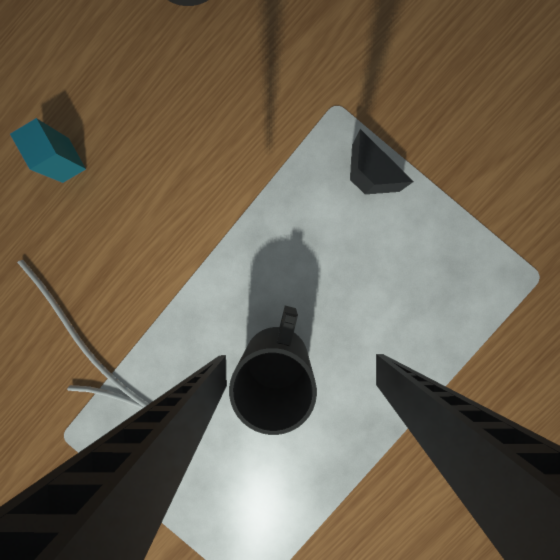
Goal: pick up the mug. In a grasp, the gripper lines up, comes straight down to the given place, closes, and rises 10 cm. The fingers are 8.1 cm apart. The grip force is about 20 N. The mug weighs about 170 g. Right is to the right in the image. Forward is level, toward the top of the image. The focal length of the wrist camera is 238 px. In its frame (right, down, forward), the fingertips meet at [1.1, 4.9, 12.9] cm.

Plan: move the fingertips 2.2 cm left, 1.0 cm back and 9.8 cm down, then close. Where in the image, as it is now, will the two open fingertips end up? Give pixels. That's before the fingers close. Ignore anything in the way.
[229, 338] and [313, 337]

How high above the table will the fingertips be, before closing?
3.9 cm

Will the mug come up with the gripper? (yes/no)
yes

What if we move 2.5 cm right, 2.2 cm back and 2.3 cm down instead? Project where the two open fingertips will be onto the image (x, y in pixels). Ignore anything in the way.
[274, 389] and [401, 389]

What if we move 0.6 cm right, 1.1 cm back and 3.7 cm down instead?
[248, 364] and [364, 363]

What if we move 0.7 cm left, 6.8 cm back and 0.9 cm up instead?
[210, 506] and [368, 508]

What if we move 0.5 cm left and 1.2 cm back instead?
[217, 392] and [366, 391]

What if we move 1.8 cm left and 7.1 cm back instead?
[195, 495] and [342, 496]

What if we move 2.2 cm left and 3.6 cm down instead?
[207, 349] and [323, 348]

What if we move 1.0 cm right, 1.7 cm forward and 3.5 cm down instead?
[253, 325] and [372, 324]

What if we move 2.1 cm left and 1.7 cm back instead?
[189, 399] and [336, 399]
